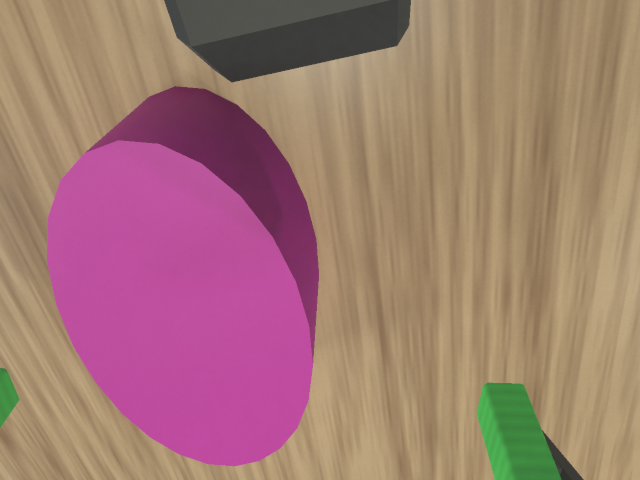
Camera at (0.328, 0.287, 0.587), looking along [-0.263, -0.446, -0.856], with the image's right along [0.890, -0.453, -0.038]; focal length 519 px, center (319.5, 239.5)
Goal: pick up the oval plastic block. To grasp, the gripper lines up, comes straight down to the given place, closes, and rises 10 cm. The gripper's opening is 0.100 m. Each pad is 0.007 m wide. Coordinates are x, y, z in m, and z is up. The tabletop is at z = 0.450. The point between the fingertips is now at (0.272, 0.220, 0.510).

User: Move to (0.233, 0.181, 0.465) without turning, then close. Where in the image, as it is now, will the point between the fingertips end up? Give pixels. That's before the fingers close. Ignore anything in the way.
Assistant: (228, 398)

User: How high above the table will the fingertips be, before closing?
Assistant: 0.015 m

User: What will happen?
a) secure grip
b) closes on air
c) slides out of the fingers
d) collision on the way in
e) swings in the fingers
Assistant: c

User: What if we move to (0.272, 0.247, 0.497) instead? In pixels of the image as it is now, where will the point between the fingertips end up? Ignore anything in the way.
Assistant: (185, 261)
